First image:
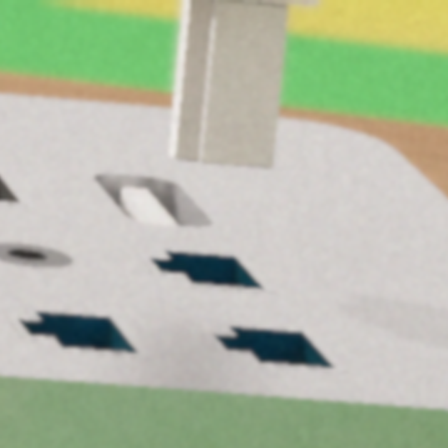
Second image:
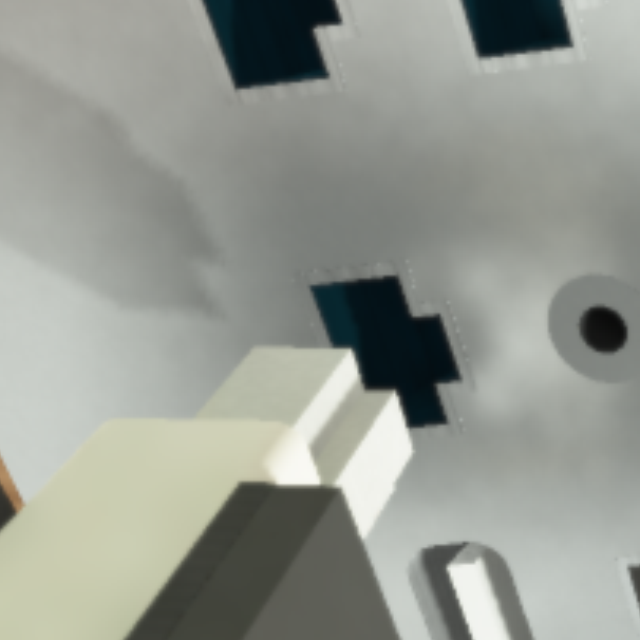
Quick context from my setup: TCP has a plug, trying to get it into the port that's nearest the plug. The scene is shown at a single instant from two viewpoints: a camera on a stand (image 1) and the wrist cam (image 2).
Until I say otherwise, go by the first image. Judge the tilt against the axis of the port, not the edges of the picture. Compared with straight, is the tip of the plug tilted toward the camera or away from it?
The tip is tilted 10.8° toward the camera.

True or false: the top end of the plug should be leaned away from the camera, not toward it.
False

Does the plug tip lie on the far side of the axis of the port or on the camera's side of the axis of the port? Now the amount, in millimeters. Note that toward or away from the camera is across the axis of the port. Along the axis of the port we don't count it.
1.9 mm to the far side

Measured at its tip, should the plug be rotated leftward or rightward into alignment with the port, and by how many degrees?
Leftward, 3.3°

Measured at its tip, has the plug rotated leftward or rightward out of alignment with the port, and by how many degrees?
Rightward, 3.3°

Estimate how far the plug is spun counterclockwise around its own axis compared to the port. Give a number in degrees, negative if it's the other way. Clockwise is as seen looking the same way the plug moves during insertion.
-8.8

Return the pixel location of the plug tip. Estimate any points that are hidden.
(230, 164)

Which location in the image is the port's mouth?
(213, 270)

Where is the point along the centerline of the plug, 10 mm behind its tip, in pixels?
(241, 55)

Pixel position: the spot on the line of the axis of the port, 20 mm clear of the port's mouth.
(246, 59)

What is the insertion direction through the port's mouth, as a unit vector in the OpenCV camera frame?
[-0.12, 0.93, 0.35]

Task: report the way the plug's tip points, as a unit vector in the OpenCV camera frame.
[-0.08, 0.98, 0.17]

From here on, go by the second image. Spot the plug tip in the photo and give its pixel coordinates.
(328, 418)

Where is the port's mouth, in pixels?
(380, 356)

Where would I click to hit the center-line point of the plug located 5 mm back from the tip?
(303, 454)

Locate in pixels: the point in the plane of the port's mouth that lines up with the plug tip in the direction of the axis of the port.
(382, 378)

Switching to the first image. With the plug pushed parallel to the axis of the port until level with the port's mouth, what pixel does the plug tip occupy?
(214, 265)
